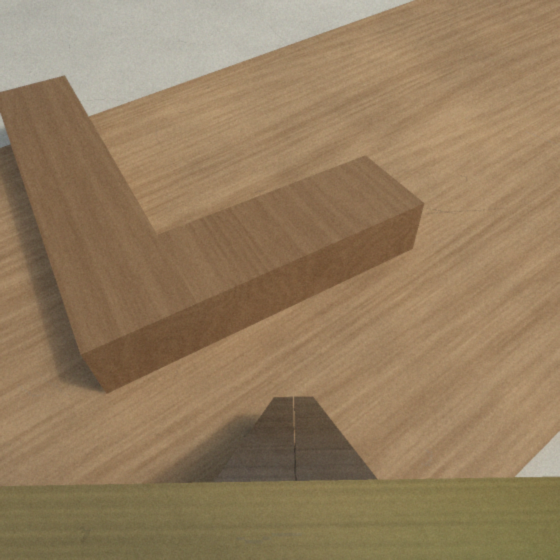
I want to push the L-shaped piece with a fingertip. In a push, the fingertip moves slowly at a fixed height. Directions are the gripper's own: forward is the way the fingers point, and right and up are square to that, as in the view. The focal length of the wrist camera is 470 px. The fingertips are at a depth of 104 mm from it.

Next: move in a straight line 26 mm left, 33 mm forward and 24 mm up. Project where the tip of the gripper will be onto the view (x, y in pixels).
(197, 285)

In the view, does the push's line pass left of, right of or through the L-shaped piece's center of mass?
Through it

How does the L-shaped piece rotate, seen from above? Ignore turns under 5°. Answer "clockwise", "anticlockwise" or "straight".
straight
